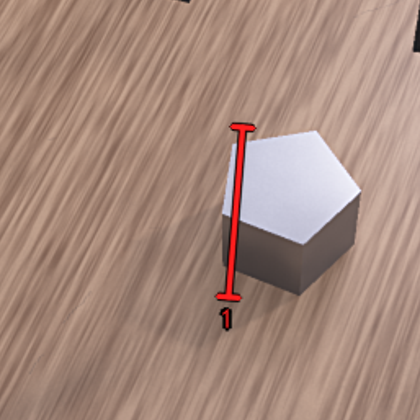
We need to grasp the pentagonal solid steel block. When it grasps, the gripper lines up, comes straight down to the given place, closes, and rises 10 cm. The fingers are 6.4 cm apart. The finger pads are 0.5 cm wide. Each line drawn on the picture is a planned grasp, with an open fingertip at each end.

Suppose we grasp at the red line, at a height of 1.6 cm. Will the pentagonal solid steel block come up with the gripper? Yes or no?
Yes
